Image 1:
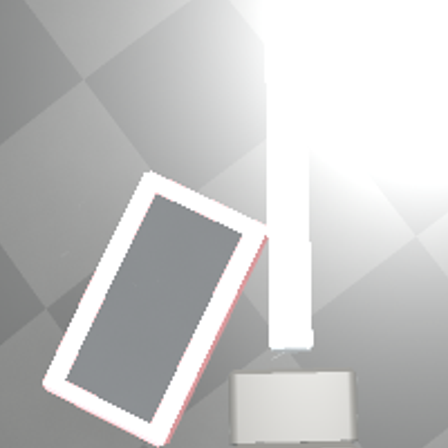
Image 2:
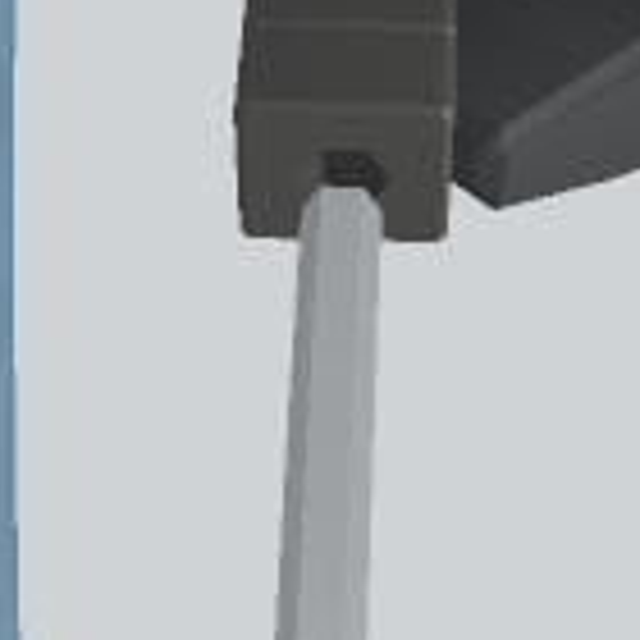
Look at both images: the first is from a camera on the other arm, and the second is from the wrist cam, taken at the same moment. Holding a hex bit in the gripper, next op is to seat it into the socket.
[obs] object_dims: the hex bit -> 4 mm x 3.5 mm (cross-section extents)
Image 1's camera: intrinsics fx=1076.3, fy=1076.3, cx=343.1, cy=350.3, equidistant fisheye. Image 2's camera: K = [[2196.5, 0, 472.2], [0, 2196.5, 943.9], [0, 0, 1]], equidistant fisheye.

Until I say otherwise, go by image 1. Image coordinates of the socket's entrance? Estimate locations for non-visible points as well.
(292, 374)
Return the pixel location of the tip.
(291, 350)
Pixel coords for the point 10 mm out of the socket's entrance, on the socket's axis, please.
(289, 256)
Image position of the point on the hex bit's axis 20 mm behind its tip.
(286, 123)
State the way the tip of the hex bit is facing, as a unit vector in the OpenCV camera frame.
[0.03, 0.99, -0.11]
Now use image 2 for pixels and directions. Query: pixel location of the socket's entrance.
(343, 178)
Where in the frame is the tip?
(341, 206)
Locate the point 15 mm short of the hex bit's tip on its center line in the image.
(330, 441)
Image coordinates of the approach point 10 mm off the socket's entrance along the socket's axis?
(335, 327)
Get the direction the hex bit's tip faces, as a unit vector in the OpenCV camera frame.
[0.00, -0.91, 0.40]
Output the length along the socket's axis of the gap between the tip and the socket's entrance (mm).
2.0
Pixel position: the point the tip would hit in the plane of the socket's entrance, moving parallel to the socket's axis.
(343, 178)
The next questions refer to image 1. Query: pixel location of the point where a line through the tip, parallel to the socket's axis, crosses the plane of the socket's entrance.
(292, 374)
